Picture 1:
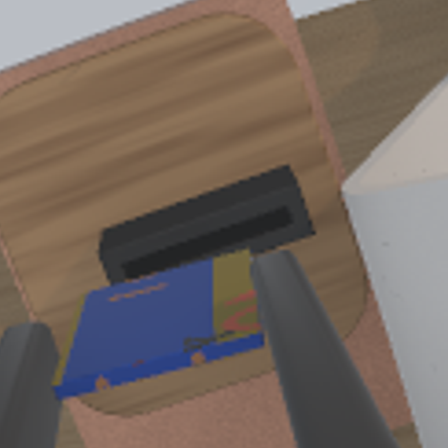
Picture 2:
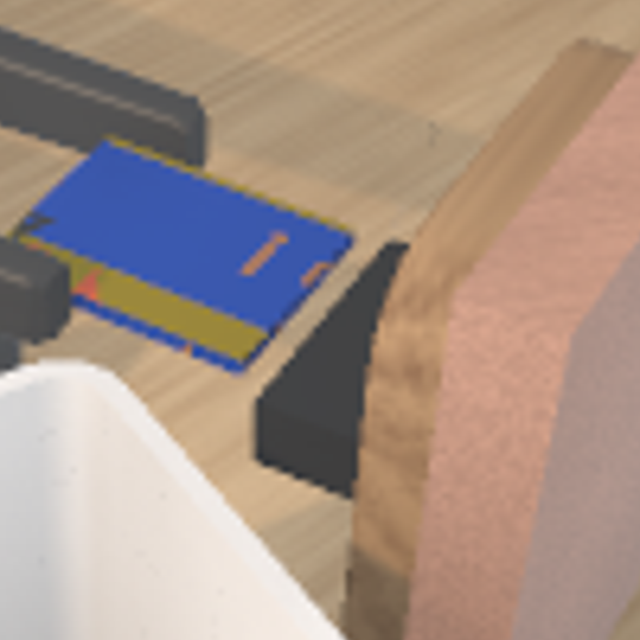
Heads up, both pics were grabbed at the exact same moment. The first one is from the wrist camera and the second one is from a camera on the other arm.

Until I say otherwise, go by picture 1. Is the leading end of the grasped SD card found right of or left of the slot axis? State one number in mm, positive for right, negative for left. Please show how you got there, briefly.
Leading end at (166, 278), slot at (206, 244)
Gap along the axis ≈ 5.5 mm
Pushed straight in, it lands at (166, 266)
Its miss has a component of 42.2 px left
Scale that way ≈ 7.15 px/mm
Offset = 42.2 / 7.15 = 5.9 mm
Answer: -5.9
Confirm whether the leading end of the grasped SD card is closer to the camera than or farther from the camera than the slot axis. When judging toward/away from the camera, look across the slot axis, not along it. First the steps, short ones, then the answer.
Picture 1: leading end at (166, 278), slot at (206, 244)
Picture 2: leading end at (301, 301), slot at (320, 345)
Let g be the gap along the axis, d the offset away from picture 1's camera, and s the offset to the right in picture 1
s ≈ -5.9 mm
In picture 1 it looks 3.7 mm out along the axis: 0.27 g + 0.96 d + 0.06 s = 3.7
In picture 2 it looks 3.5 mm out along the axis: 0.95 g - 0.27 d + 0.17 s = 3.5
Solving: g = 5.5 mm, d = 2.7 mm
Answer: farther
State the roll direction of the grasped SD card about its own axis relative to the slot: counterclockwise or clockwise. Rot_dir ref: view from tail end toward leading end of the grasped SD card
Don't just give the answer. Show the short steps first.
Across its leading end, its midline runs from (82, 300) to (251, 255)
Matched to the slot, that would run from (84, 305) to (250, 249)
So it's rolled about 4° clockwise
Answer: clockwise
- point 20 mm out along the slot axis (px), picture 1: (212, 287)
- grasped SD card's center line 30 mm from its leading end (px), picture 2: (62, 206)
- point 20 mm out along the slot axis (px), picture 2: (150, 281)
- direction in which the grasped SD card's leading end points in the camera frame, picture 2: [0.86, 0.39, -0.33]
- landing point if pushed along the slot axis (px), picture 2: (348, 318)
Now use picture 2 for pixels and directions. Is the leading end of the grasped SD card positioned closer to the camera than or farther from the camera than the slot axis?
farther
